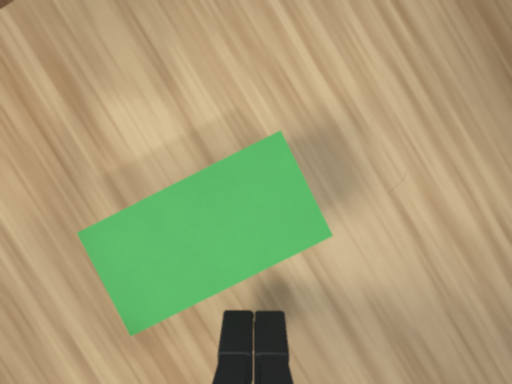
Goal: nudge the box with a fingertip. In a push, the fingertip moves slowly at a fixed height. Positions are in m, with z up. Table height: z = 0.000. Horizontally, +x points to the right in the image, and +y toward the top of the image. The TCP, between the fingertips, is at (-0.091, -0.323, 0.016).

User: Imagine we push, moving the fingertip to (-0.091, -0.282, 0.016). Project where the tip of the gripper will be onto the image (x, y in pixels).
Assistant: (254, 216)

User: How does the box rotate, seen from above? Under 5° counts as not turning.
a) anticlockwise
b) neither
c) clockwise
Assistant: a

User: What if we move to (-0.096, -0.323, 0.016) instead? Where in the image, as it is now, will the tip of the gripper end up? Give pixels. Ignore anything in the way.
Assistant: (241, 327)
